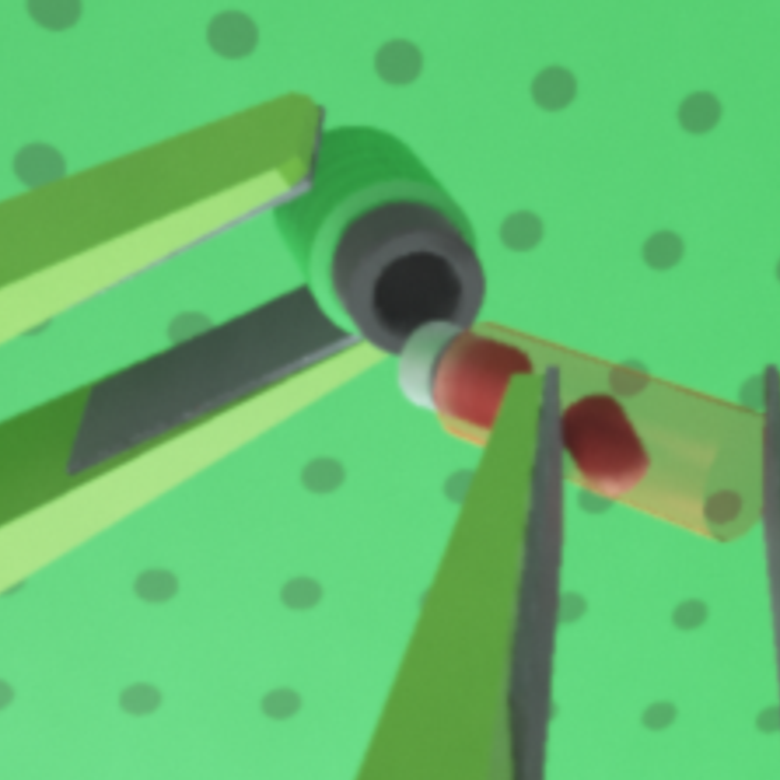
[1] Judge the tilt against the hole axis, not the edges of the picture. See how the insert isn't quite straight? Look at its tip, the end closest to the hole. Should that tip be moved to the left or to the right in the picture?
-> Right

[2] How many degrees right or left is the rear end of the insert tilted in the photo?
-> 29.5° right.

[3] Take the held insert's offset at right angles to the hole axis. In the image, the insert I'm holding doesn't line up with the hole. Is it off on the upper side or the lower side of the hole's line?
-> lower

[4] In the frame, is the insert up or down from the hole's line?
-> It's down from the line in the frame.

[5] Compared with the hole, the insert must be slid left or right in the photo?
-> Right

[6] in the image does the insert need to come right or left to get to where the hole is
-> right
